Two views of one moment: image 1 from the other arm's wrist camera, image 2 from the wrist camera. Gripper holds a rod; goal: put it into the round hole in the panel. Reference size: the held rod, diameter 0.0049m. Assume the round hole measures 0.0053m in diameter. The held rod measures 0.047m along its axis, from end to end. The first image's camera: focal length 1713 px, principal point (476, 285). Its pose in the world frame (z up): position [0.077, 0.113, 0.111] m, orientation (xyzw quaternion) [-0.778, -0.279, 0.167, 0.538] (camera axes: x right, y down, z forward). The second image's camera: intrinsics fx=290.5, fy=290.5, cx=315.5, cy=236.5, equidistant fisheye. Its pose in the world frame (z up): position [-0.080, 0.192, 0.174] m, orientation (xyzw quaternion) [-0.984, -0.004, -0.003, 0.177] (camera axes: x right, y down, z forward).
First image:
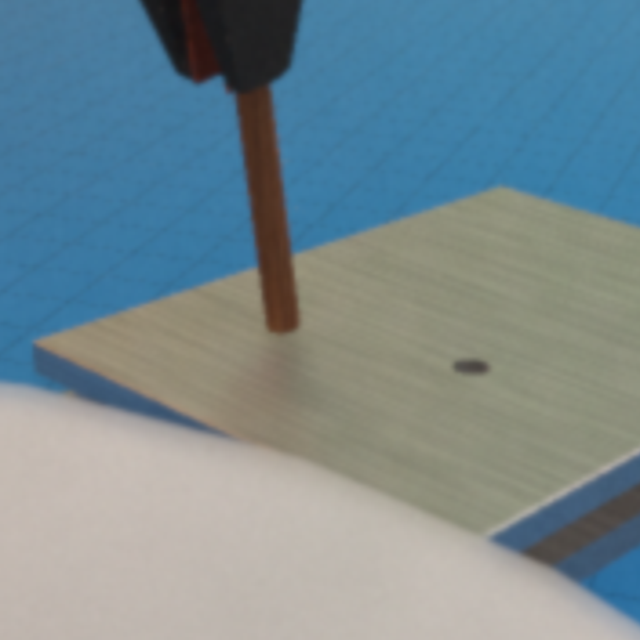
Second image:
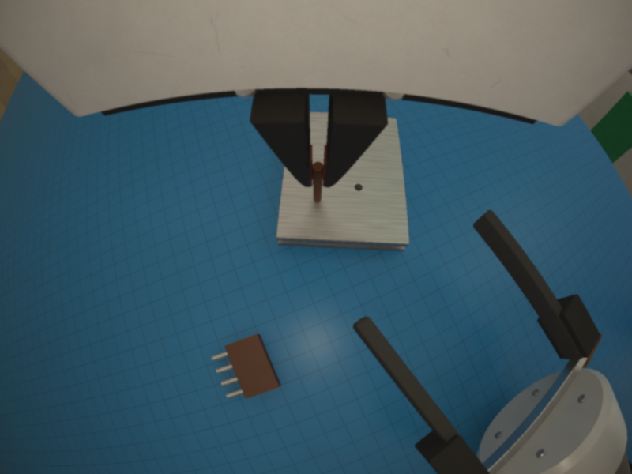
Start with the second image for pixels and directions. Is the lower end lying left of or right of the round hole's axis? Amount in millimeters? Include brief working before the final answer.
Lower end at (317, 199), round hole at (358, 187)
Gap along the axis ≈ 1.7 mm
Pushed straight in, it lands at (317, 200)
Its miss has a component of 38.8 px left
Scale that way ≈ 1.6 px/mm
Offset = 38.8 / 1.6 = 24.2 mm
Answer: 24.2 mm left
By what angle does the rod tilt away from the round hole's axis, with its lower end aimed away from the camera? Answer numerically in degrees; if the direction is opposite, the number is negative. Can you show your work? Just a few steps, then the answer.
Lower end at (317, 199)
30 mm back along its center line: (317, 180)
If it were straight, that would be at (317, 172)
The difference has a component of 7.6 px toward the camera
At about 1.63 px/mm, that's 7.6 / 1.63 = 4.7 mm
Its back end leans asin(4.7 / 30) = 9° that way, so its lower end points away from the camera
Answer: 9
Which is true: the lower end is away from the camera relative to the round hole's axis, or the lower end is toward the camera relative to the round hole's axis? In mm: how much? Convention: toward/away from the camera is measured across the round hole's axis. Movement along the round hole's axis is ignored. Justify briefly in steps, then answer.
The second image: lower end at (317, 199), round hole at (358, 187)
The first image: lower end at (283, 325), round hole at (471, 367)
Let g be the gap along the axis, d the offset away from the second image's camera, and s the offset to the right in the second image
s ≈ -24.3 mm
In the second image it looks -13.5 mm out along the axis: 0.52 g + 0.85 d + 0.11 s = -13.5
In the first image it looks 4.8 mm out along the axis: 0.91 g + 0.28 d - 0.3 s = 4.8
Solving: g = 1.5 mm, d = -13.6 mm
Answer: 13.6 mm toward
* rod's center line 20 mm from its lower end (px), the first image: (266, 198)
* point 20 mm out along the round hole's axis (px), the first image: (477, 230)
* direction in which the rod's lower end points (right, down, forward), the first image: [0.06, 0.88, 0.48]
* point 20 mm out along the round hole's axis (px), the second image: (363, 170)
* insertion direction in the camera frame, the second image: [-0.01, 0.35, 0.94]
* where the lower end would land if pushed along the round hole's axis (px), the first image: (283, 336)
